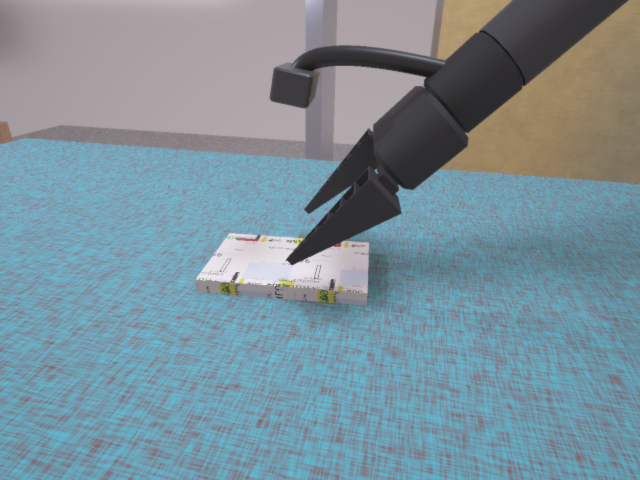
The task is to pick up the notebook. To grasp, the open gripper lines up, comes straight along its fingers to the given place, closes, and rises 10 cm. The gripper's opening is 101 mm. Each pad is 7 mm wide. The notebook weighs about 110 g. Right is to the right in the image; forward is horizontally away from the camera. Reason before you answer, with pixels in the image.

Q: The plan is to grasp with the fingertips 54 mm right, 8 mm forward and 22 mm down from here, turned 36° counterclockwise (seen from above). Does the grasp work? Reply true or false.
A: Open fingertips: [328, 232] and [392, 277]
Their height above the table: 8 mm
Way in: clear.
The fingers overlap it by 8 mm from their tips.
They meet a corner or a slope.
That's too steep for friction to hold.
Answer: false
